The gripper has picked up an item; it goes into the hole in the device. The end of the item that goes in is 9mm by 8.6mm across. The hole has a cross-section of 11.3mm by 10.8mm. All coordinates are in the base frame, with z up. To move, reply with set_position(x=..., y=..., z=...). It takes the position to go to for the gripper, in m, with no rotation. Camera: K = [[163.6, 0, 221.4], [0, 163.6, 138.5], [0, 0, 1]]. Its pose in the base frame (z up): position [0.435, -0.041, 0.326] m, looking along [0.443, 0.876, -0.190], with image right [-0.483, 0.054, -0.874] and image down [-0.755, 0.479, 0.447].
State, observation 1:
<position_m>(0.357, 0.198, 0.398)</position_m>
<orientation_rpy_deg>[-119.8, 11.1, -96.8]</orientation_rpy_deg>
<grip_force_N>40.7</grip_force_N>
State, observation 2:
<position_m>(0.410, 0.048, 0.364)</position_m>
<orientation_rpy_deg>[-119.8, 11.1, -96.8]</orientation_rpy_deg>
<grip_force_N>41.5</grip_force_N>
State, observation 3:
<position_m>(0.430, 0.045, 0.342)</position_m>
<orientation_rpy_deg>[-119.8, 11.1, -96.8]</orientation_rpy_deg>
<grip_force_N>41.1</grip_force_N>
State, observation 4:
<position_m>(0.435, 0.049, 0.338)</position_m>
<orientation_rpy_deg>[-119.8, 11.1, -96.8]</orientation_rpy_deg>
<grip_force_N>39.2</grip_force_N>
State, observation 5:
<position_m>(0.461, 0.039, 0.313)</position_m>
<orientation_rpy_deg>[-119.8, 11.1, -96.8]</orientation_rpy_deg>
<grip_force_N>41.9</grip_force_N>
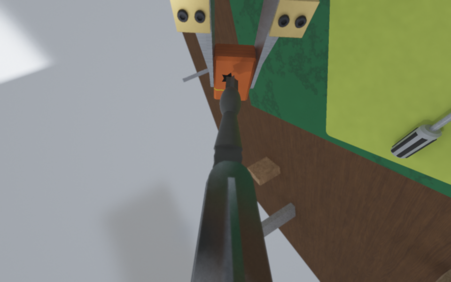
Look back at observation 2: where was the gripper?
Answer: (0.410, 0.048, 0.364)
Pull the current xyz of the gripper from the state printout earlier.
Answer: (0.461, 0.039, 0.313)
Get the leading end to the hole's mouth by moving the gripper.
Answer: set_position(x=0.469, y=0.045, z=0.311)
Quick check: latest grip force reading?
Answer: 41.9 N
